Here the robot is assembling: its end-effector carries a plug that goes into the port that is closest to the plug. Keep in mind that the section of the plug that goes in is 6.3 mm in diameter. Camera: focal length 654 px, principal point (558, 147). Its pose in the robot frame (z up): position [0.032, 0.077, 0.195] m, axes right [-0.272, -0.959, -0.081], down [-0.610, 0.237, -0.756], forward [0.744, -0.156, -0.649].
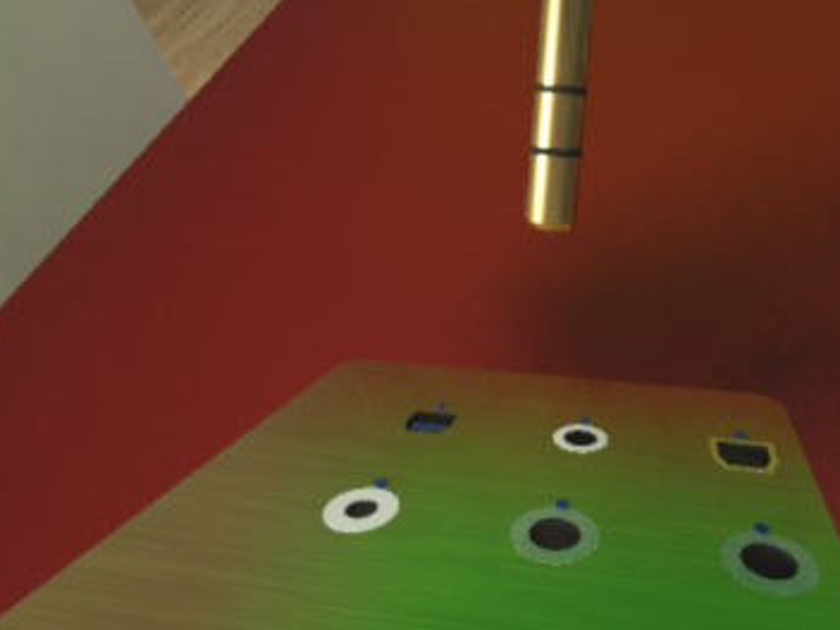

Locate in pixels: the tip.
(550, 227)

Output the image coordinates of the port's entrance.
(554, 533)

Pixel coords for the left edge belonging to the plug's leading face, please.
(532, 225)

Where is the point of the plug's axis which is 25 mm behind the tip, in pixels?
(566, 25)

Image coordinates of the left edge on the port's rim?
(528, 533)

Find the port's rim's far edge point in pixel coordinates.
(555, 517)

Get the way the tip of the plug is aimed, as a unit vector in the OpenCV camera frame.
[-0.08, 1.00, 0.04]

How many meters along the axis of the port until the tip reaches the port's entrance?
0.0418 m

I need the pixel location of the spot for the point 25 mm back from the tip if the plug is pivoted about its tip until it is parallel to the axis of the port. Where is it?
(555, 24)

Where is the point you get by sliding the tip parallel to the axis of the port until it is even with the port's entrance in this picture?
(542, 554)

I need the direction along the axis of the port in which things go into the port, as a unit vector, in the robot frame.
[-0.57, 0.25, -0.78]

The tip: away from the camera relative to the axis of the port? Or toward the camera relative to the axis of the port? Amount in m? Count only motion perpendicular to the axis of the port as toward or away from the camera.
Toward, 0.0041 m

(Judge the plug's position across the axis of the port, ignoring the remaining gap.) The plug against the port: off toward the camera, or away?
toward the camera

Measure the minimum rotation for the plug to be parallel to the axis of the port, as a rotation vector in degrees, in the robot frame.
[-2, 1, 2]

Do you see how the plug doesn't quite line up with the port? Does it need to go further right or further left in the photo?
It needs to go further right.

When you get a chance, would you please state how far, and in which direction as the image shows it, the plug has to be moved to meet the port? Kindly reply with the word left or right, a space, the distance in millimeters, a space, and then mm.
right 1.6 mm

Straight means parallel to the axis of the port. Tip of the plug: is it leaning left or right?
Left.

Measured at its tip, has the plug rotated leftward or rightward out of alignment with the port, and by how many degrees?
Leftward, 3°

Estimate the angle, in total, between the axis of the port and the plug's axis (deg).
3 degrees
